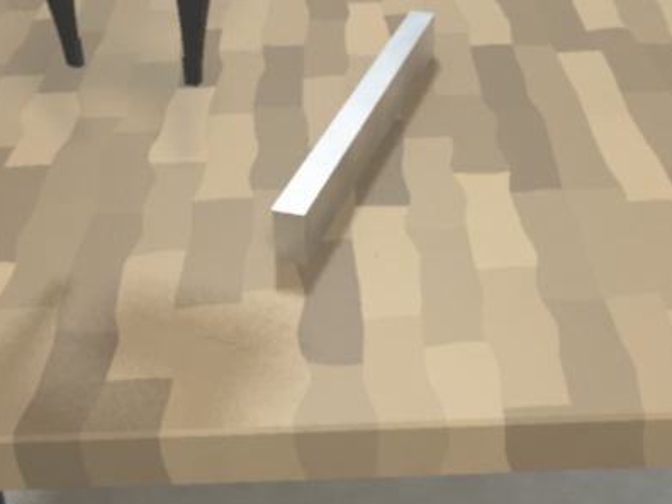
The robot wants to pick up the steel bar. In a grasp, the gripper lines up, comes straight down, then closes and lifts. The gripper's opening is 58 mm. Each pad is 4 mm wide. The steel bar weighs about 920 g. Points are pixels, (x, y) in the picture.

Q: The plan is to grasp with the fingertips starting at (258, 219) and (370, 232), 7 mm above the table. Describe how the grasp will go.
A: It swings in the fingers, since they grip too far from its center of mass.
